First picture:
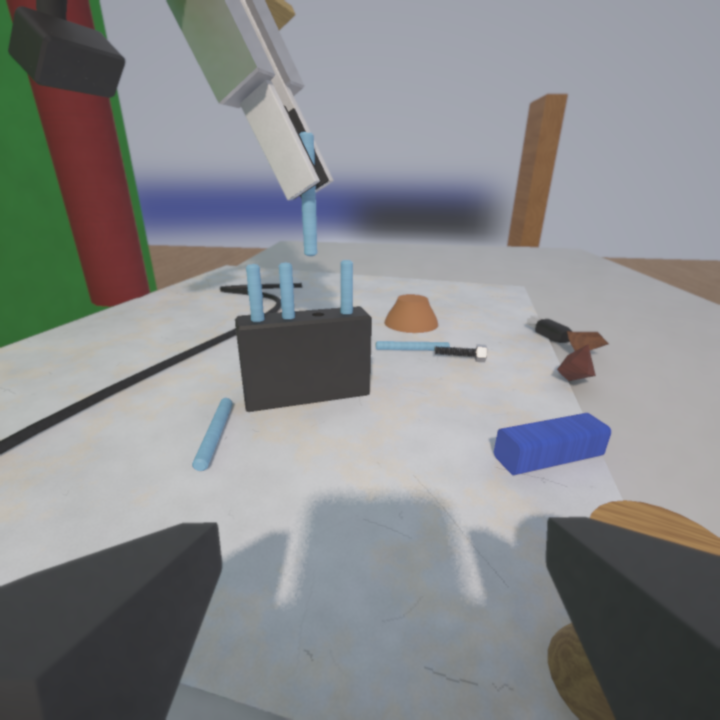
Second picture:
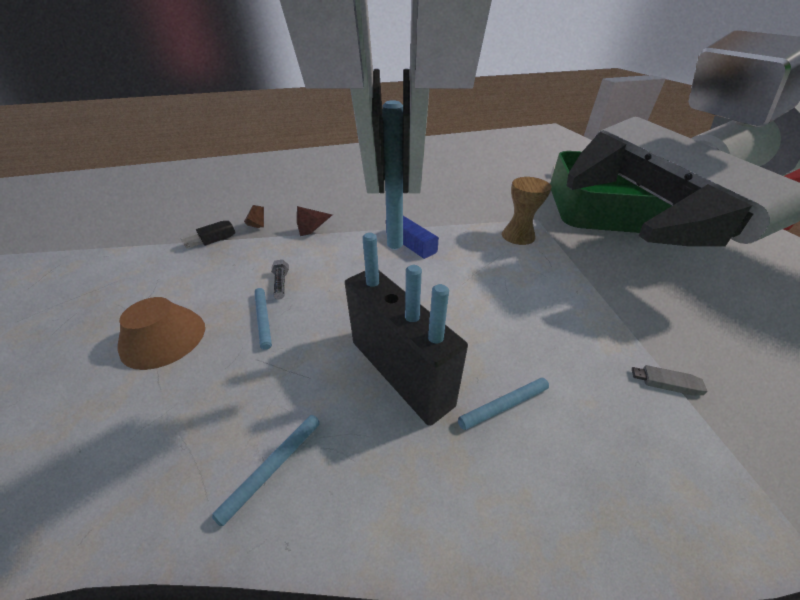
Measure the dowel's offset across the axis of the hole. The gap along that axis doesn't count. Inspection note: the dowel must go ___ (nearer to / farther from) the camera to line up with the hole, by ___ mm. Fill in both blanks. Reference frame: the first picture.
Farther from, 1.1 mm

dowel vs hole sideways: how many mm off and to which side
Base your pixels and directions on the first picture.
3.2 mm, left

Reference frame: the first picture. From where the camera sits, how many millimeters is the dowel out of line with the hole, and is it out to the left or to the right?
3.2 mm, to the left

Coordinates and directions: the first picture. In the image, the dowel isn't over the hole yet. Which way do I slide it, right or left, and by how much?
Right, 3.2 mm
